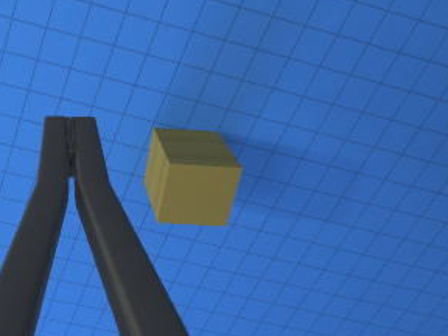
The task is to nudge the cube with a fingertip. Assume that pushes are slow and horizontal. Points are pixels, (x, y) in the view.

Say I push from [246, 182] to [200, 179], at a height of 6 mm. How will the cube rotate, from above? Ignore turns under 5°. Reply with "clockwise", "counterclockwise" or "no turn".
clockwise
